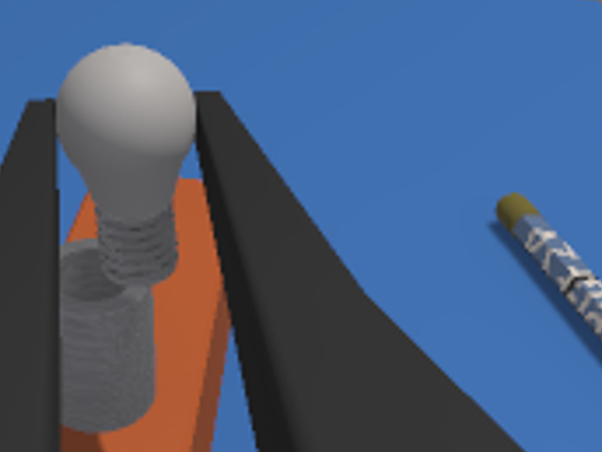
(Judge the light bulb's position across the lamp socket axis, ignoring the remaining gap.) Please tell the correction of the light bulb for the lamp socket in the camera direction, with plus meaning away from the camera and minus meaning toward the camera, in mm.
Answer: +10.5 mm
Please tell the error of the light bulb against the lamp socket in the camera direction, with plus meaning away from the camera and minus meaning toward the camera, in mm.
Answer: -10.5 mm
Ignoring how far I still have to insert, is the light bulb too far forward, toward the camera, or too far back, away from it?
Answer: It's too far forward.
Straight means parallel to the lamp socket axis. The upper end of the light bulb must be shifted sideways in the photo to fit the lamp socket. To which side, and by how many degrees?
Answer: Right, 3°
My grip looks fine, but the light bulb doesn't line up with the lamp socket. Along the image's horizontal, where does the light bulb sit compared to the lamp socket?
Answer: To the right of it.
